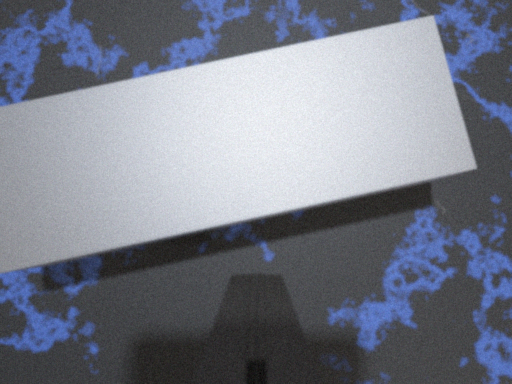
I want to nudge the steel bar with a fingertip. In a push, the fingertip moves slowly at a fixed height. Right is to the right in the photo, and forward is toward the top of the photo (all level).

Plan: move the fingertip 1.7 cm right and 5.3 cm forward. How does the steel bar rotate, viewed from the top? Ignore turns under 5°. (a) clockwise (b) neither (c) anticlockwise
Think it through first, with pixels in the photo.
The push goes from [256, 295] to [316, 105].
In the photo, it goes mostly up.
The center of mass is at [225, 150]. Projected to the push's height, it's at [224, 146].
The push's line passes right of the center of mass.
Pushing up, right of the center of mass, turns it counterclockwise.
Answer: c
